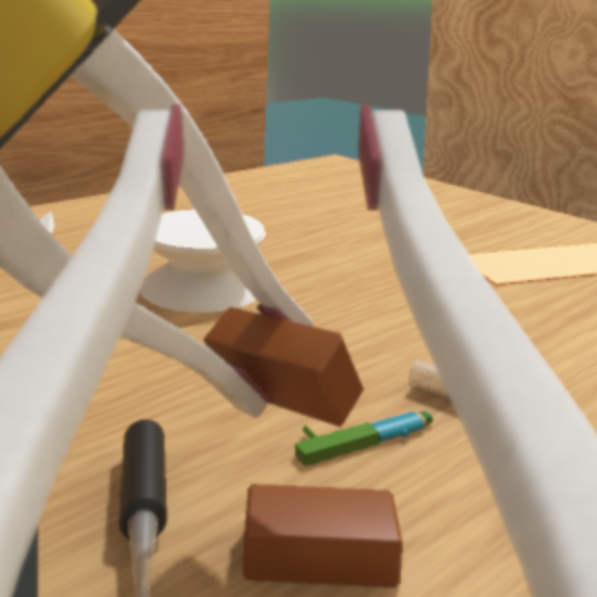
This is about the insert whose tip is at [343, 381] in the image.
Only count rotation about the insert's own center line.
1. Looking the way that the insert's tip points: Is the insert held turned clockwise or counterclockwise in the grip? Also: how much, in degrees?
counterclockwise, 13.6°
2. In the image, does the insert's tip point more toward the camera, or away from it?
toward
